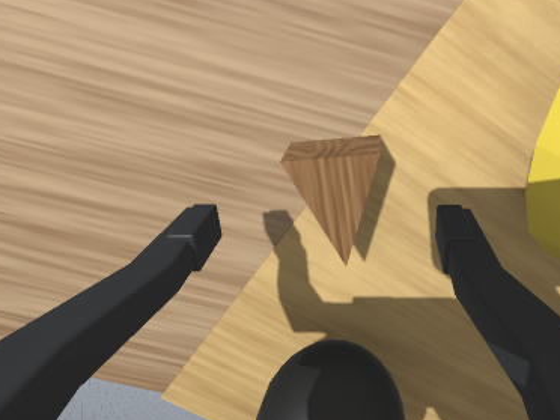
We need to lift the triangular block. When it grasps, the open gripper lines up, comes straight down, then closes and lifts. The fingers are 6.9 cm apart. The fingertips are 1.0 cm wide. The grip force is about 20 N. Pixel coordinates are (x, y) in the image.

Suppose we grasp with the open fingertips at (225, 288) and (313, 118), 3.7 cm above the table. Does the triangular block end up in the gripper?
No.
